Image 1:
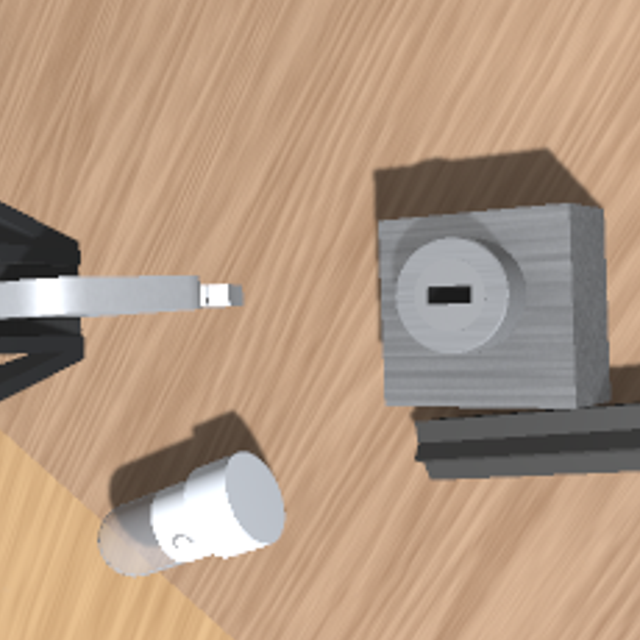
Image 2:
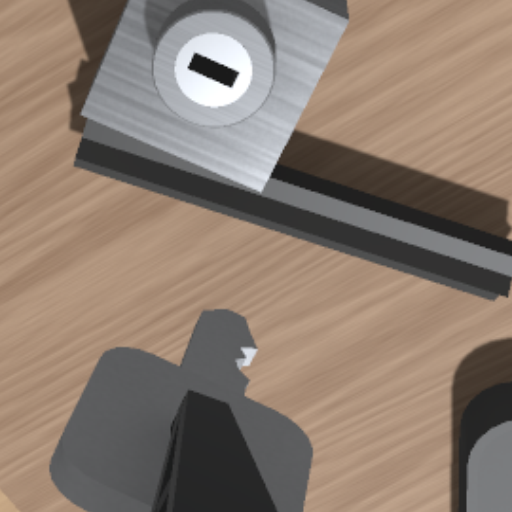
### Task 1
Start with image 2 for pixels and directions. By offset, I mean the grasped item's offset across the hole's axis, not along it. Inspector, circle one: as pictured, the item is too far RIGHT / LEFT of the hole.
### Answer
Right
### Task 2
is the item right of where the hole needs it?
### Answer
yes
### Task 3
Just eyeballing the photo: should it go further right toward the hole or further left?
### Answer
It should go further left.
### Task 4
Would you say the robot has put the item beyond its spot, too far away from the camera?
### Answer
Yes
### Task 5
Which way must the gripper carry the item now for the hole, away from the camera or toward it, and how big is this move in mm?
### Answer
Toward the camera, 2.7 mm.
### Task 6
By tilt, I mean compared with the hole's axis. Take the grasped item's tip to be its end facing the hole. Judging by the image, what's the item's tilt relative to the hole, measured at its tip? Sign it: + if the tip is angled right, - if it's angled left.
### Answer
7°
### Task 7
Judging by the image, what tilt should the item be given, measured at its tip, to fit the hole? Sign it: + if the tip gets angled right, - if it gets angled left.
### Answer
-7°
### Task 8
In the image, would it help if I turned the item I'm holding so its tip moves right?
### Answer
No
